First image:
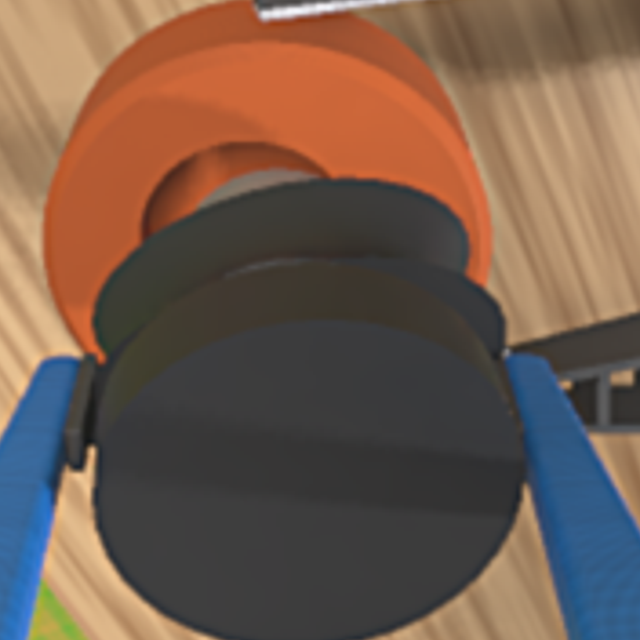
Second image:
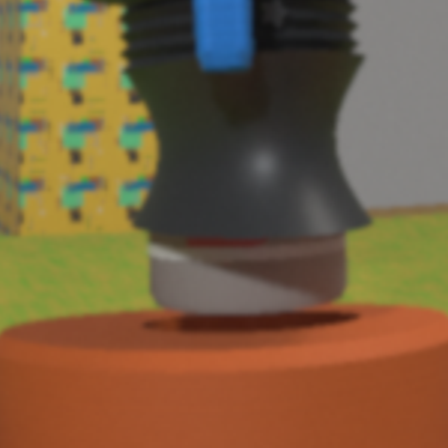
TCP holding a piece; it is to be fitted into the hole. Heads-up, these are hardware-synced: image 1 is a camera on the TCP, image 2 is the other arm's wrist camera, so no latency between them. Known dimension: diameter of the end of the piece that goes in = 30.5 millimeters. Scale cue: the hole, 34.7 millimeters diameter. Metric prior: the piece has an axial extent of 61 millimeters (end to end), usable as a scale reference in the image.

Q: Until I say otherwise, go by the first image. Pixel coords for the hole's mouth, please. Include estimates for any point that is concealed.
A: [248, 241]
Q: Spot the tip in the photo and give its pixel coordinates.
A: [275, 253]
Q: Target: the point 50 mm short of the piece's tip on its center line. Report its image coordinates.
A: [303, 448]
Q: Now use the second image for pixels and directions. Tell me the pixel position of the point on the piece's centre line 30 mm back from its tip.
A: [241, 104]
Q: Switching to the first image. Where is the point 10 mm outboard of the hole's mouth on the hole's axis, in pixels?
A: [246, 271]
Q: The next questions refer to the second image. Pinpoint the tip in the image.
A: [249, 298]
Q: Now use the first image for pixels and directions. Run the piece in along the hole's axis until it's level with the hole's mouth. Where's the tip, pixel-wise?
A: [275, 242]
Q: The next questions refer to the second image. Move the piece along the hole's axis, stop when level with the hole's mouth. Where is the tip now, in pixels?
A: [250, 323]
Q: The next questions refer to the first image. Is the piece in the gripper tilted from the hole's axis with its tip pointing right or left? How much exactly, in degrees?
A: Left, 4 degrees
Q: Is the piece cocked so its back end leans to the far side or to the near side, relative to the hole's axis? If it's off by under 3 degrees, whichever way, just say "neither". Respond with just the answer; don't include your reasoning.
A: neither
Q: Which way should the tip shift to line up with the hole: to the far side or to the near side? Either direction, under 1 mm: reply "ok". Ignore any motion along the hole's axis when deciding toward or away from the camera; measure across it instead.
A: ok
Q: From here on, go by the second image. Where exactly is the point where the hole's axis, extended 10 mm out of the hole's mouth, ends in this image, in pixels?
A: [249, 258]
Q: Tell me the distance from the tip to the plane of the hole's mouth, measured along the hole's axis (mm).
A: 3.9 mm
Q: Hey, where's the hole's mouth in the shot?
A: [251, 320]
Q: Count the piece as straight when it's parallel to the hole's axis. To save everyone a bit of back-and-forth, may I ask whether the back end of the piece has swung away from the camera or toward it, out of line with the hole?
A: Toward
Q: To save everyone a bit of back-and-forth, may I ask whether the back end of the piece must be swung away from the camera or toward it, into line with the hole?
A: Away
